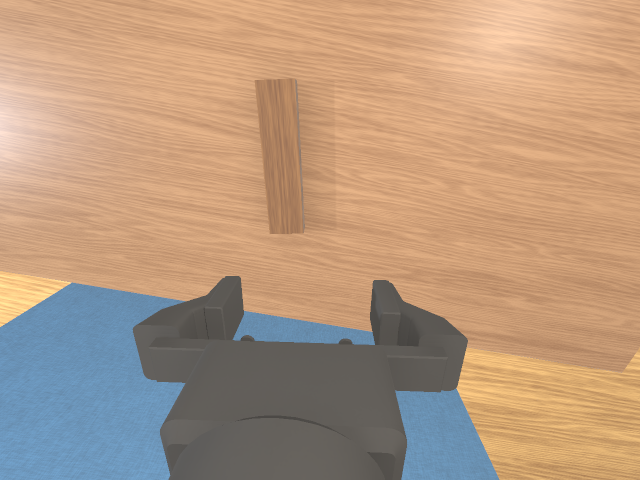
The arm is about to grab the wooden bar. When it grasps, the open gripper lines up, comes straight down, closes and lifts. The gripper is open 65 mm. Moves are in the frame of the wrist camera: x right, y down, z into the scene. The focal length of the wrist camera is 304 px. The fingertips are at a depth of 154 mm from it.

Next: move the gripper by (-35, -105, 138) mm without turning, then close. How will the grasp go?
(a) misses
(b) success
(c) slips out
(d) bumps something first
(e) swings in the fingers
b
